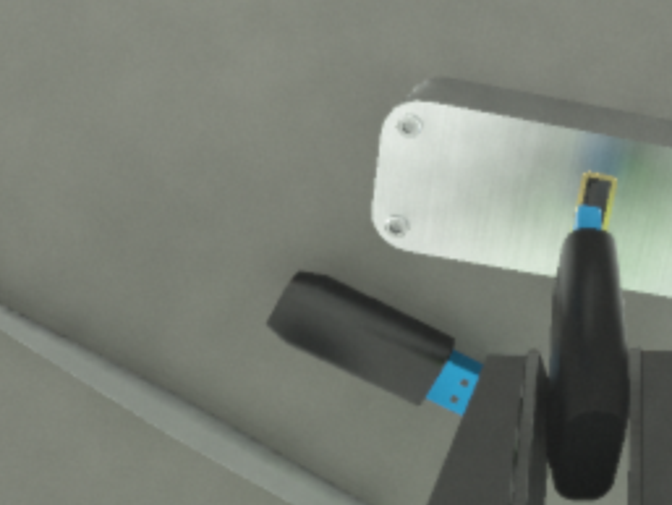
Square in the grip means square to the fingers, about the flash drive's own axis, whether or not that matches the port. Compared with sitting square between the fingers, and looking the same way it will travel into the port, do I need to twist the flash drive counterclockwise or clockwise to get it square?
counterclockwise

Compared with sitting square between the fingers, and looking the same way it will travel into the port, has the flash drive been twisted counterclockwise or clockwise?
clockwise

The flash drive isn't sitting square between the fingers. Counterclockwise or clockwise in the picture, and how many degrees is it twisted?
Clockwise, 13.5°

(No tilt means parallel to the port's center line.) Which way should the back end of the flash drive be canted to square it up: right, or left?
It should be canted left.

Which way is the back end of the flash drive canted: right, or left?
It's canted right.

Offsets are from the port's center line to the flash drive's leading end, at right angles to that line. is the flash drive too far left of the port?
yes

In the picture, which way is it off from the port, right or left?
left

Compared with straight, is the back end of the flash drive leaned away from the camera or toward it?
Away from the camera
